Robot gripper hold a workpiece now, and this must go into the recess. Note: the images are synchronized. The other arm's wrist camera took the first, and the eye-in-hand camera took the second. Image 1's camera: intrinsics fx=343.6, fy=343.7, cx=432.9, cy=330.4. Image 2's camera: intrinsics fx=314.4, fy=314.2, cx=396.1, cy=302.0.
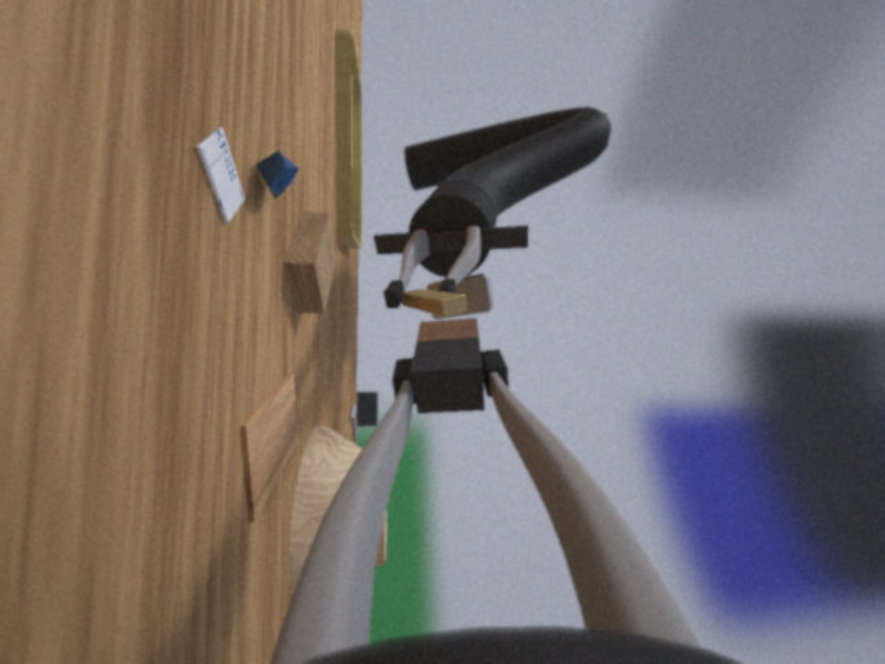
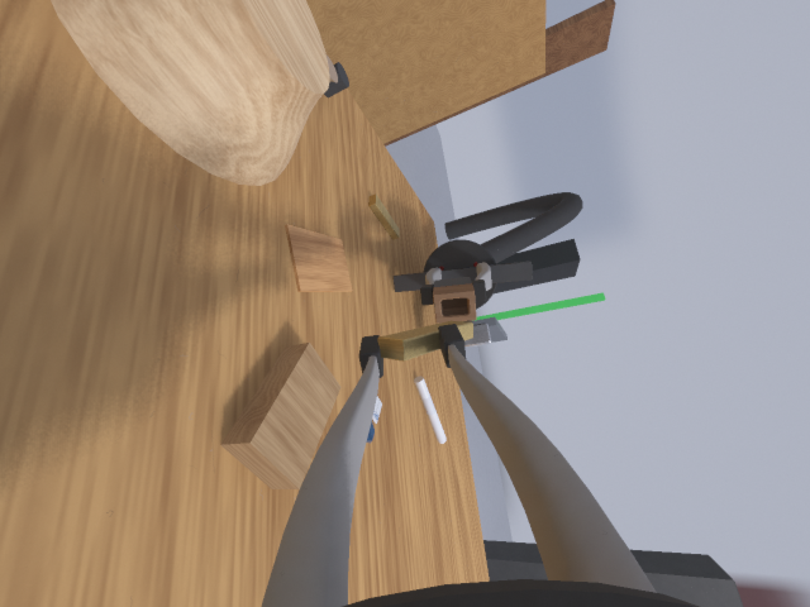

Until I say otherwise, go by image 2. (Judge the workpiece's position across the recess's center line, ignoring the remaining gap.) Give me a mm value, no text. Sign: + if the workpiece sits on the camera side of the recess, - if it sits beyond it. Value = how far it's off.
-4.9

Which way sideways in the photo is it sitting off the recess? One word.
right

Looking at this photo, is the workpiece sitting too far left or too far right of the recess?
It's sitting too far right.

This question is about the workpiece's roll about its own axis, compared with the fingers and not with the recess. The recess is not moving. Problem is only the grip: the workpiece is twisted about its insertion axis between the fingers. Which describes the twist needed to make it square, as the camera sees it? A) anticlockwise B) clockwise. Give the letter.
A

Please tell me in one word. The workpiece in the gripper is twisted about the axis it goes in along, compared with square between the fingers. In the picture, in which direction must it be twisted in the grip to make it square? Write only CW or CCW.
CCW

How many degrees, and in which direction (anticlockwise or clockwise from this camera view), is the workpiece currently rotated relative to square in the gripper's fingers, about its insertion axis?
8°, clockwise

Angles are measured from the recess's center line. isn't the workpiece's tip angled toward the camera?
no

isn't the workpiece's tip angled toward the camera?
no

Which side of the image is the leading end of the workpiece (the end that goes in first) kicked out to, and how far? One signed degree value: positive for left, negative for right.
-31°

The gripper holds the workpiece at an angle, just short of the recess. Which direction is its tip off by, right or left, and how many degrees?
Right, 31 degrees
